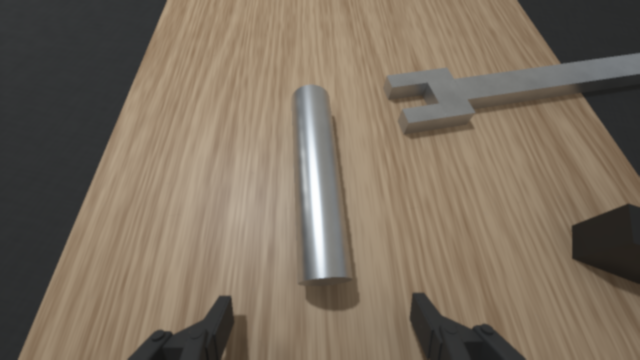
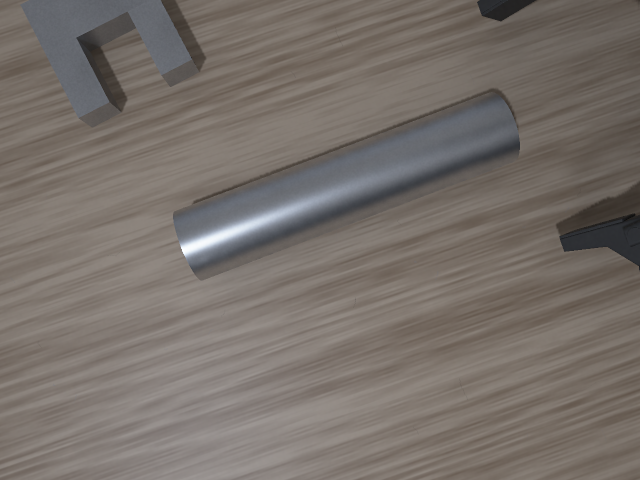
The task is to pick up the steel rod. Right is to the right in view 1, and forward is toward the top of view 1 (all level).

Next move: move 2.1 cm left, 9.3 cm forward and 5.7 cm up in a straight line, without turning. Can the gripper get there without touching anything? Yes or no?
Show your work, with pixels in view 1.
Path of the gripper's tip: (322, 307) to (281, 86)
Height above the table: 1.2 cm to 6.8 cm
Nothing is in the way.
Answer: Yes
